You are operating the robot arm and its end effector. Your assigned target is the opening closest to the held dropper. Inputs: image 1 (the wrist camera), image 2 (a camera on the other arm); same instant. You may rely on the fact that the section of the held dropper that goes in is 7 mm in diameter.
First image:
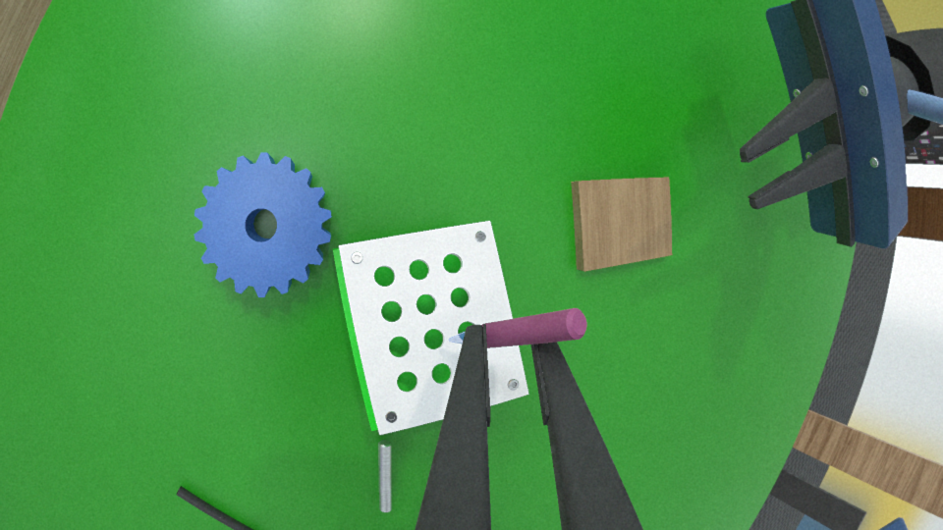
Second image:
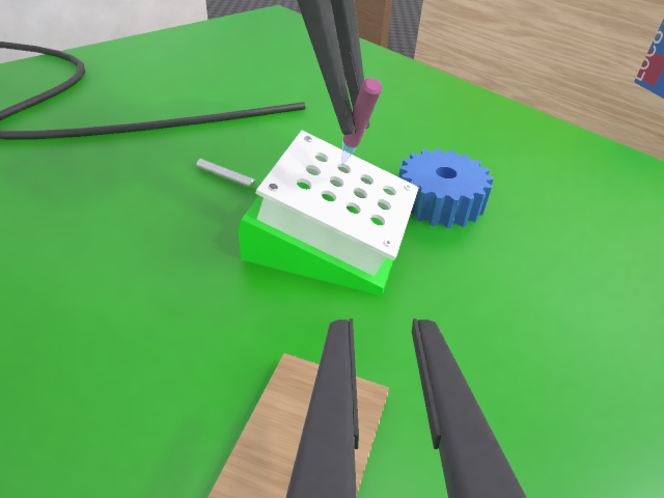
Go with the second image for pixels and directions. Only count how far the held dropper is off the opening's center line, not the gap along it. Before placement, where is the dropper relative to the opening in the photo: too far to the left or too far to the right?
It's too far to the left.
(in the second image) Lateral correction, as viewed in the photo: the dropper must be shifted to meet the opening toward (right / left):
Right
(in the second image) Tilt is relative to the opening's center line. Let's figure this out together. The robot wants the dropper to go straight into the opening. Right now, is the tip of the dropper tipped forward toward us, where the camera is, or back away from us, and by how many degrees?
Back away from us, 20 degrees.
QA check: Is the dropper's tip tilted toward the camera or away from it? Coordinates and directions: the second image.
The tip is tilted 20° away from the camera.
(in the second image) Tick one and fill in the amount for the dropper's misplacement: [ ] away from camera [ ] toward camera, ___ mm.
Toward camera, 3 mm
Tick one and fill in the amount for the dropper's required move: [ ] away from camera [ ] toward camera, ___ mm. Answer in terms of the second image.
Away from camera, 3 mm
